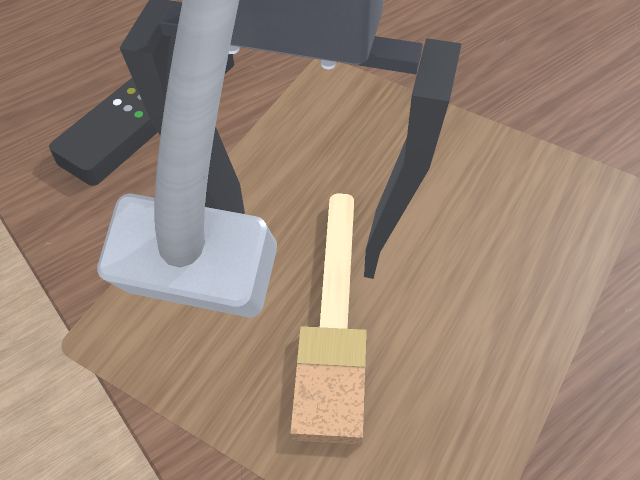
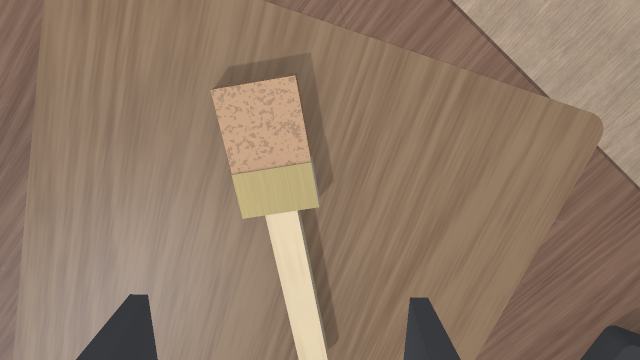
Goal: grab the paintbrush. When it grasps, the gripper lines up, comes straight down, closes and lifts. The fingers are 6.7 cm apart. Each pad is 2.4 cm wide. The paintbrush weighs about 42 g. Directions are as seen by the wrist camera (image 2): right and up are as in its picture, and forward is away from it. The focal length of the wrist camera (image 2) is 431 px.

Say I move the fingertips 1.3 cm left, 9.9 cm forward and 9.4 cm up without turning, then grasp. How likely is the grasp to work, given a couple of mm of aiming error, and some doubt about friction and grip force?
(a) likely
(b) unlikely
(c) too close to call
a
